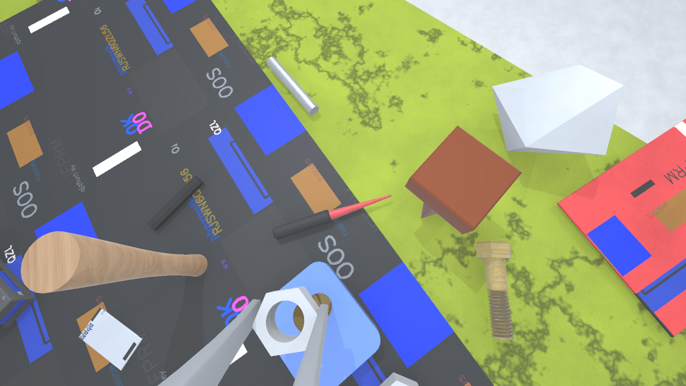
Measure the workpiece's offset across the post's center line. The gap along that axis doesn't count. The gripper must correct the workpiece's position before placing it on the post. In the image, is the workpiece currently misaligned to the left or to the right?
To the left

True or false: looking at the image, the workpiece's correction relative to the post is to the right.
True
